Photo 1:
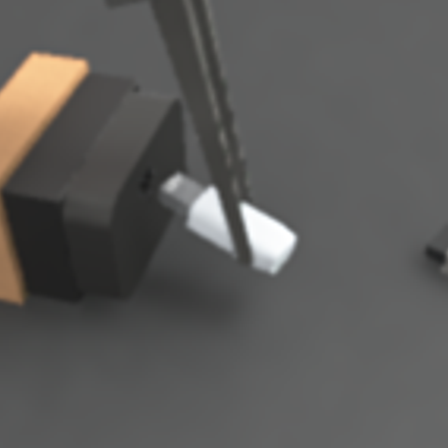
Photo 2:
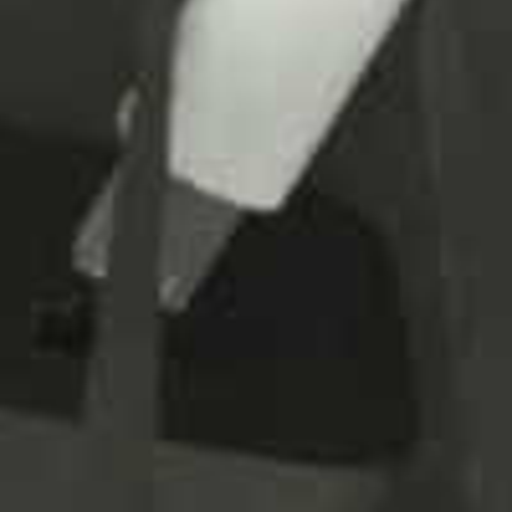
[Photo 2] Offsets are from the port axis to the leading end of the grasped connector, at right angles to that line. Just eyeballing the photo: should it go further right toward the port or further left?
It should go further left.

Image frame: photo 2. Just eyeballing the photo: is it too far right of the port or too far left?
It's too far right.

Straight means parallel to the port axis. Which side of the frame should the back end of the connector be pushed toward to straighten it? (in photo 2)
Left

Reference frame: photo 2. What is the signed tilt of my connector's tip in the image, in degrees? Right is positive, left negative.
-13°

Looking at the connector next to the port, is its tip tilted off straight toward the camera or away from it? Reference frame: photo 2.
Its tip is tilted off toward the camera.

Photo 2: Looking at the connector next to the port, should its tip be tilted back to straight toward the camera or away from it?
Its tip should be tilted back away from the camera.
